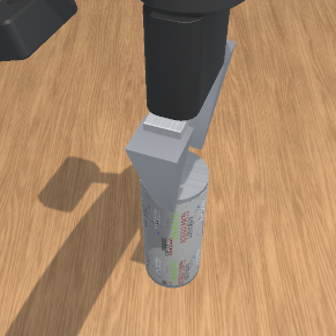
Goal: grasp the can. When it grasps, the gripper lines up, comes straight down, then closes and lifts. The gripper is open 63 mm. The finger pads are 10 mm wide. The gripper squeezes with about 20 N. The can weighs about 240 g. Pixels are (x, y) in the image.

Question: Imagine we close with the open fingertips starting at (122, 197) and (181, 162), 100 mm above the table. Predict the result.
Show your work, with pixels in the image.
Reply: Way in: clear.
The fingers overlap it by 34 mm from their tips.
They meet a corner or a slope.
That's too steep for friction to hold.
Answer: It slips out as the fingers close.
